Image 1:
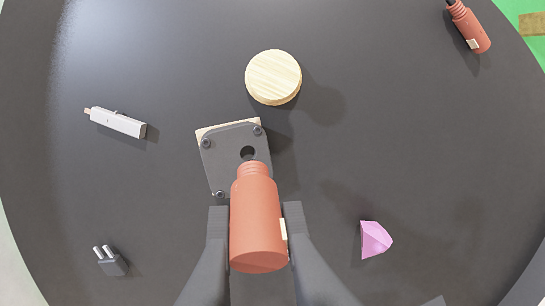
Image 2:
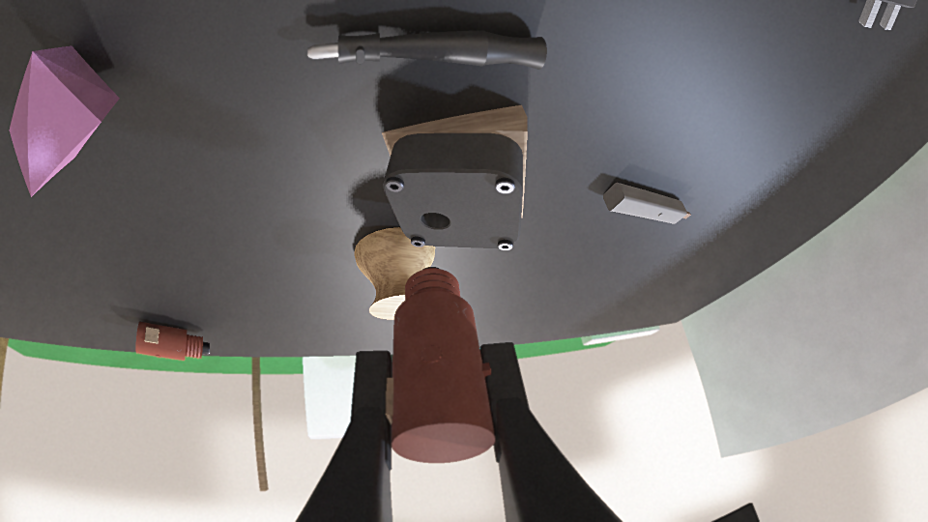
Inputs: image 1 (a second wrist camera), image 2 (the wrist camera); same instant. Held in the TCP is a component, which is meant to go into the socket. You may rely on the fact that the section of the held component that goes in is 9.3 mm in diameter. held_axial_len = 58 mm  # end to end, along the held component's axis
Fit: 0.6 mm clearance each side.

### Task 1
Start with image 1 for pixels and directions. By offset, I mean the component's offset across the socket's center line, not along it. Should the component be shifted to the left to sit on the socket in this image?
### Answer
No

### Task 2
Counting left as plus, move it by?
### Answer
-1.6 mm

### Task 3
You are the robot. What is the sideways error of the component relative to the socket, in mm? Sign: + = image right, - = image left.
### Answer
-1.6 mm

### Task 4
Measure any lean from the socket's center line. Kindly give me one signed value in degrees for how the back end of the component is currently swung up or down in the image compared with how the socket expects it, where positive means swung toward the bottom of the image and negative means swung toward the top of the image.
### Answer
+25.8°

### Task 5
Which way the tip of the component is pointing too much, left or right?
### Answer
It points too much to the right.

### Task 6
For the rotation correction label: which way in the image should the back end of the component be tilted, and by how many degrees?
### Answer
Right, 8.6°

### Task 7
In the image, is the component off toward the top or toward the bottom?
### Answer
Bottom
